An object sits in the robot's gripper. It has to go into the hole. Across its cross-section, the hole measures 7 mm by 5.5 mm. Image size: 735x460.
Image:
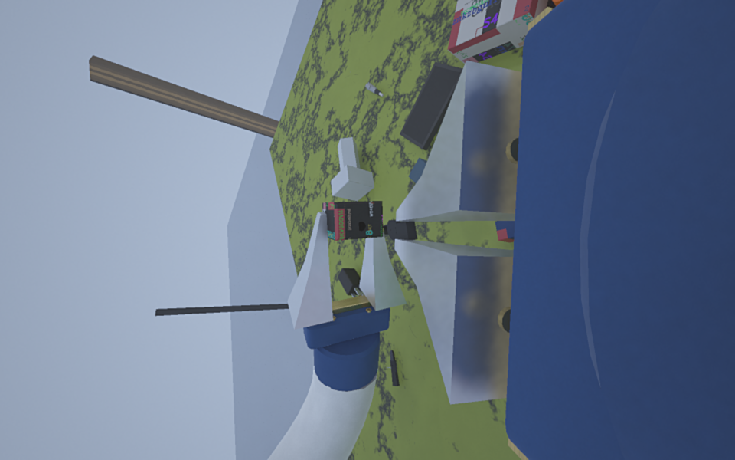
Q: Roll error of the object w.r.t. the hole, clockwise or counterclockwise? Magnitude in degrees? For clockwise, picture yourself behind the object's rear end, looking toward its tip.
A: Unclear from this view: somewhere between 1 degree counterclockwise and 29 degrees counterclockwise. A closer look or another angle would help.
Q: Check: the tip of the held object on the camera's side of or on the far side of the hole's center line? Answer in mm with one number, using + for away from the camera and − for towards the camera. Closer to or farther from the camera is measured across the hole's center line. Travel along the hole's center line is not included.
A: 6.7
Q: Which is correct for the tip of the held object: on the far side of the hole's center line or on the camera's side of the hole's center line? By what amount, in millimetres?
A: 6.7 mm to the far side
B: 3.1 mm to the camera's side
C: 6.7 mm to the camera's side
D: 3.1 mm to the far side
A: A
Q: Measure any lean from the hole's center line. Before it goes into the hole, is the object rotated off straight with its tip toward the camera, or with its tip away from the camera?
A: It's rotated with its tip away from the camera.
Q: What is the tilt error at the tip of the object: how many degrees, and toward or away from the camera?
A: 10° away from the camera
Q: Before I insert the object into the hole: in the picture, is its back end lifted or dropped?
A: Lifted
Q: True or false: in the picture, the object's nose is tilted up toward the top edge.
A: False
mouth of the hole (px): [361, 226]
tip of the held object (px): [385, 229]
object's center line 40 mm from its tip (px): [407, 230]
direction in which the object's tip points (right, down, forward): [-0.23, -0.01, 0.97]
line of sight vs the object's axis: 17 degrees
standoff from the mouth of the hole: 25.4 mm
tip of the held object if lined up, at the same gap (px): [375, 228]
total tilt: 10 degrees
